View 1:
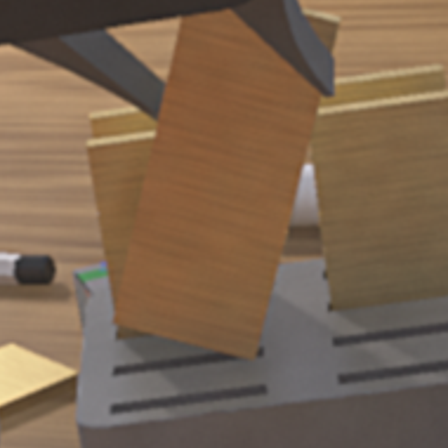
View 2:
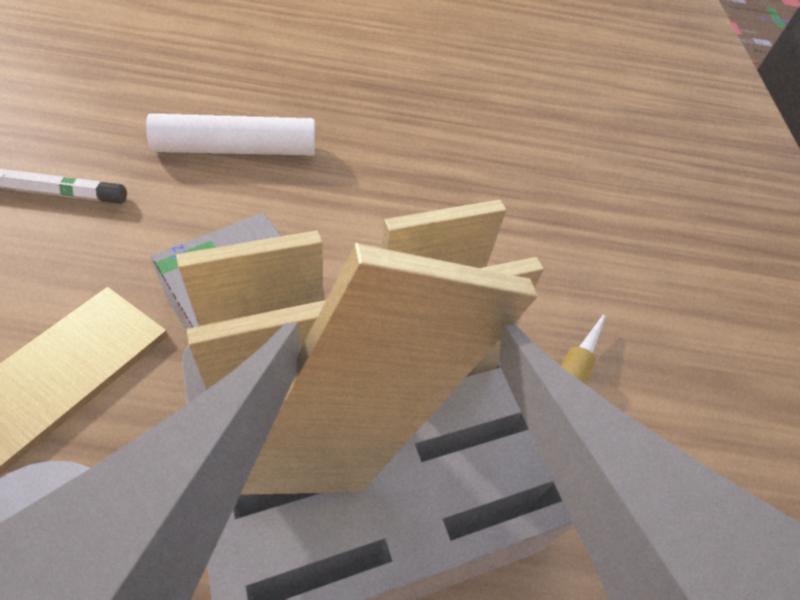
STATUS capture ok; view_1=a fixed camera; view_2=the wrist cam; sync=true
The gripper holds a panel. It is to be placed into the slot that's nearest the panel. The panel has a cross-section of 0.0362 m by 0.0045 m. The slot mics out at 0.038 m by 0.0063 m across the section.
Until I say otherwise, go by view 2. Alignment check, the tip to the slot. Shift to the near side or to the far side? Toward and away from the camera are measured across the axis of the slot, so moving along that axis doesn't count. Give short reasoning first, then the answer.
View 2: tip at (300, 485), slot at (300, 488)
View 1: tip at (184, 339), slot at (188, 361)
Let g be the gap along the axis, d the offset away from view 2's camera, and s the offset to the right in view 2
s ≈ 0.0 mm
In view 2 it looks 0.7 mm out along the axis: 0.31 g + 0.95 d = 0.7
In view 1 it looks 5.5 mm out along the axis: 0.92 g + 0.38 d - 0.06 s = 5.5
Solving: g = 6.6 mm, d = -1.4 mm
Final answer: Far side
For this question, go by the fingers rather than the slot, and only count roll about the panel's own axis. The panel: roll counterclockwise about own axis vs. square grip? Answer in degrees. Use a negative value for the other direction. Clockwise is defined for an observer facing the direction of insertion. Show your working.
Across its tip, its midline runs from (233, 486) to (360, 484)
Square in the fingers, that would run from (235, 471) to (361, 498)
So it's rolled about 13° counterclockwise
Final answer: +13
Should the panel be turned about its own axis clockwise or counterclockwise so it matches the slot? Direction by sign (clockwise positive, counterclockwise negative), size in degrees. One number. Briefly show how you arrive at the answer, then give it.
Across its tip, its midline runs from (233, 486) to (360, 484)
Matched to the slot, that would run from (234, 496) to (358, 475)
So it's rolled about 9° clockwise
Final answer: -9
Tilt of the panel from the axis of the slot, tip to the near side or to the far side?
Near side
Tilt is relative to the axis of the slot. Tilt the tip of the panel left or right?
Right
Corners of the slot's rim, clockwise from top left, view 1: (112, 366), (263, 346), (264, 356), (112, 376)
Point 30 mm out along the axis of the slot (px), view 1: (170, 248)
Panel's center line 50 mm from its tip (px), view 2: (371, 386)
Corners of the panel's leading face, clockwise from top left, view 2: (233, 478), (359, 477), (362, 492), (233, 494)
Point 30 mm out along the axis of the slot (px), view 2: (295, 447)
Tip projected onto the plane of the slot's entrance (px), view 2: (301, 493)
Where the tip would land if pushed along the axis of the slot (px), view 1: (187, 363)
